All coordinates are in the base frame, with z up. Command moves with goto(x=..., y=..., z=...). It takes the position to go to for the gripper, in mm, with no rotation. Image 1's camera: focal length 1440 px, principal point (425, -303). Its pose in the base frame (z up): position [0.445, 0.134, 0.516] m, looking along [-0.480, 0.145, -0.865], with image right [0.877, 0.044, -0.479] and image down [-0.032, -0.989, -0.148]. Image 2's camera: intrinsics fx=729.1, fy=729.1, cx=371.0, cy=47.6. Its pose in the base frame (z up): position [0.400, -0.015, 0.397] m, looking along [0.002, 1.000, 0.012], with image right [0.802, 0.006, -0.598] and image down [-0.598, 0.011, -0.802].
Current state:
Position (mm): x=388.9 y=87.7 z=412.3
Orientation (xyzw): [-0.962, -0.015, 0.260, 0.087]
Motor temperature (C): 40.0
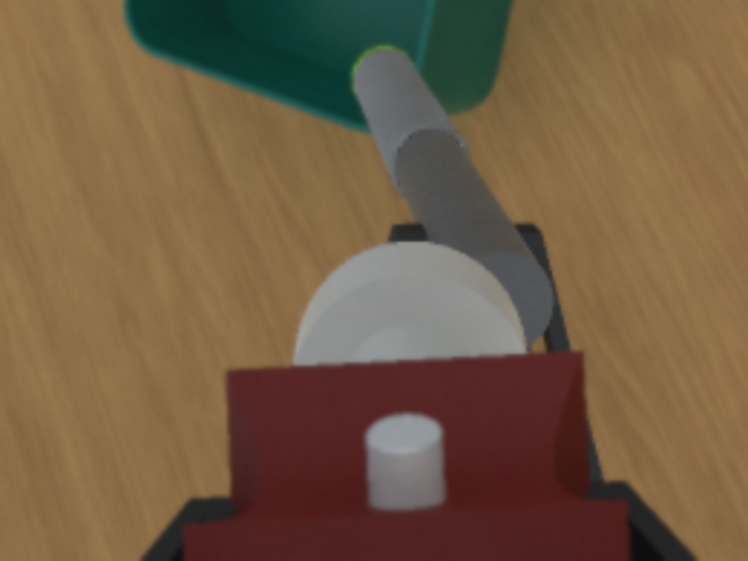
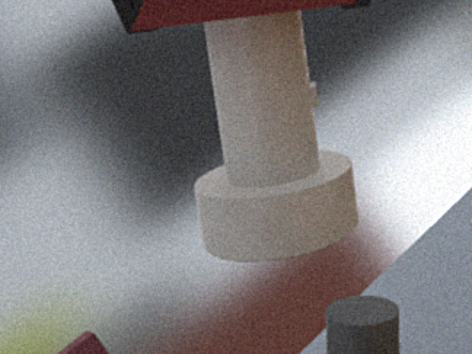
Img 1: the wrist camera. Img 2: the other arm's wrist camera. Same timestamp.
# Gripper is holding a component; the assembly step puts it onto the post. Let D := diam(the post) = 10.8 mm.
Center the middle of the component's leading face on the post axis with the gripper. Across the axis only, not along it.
goto(x=398.2, y=88.8, z=405.6)
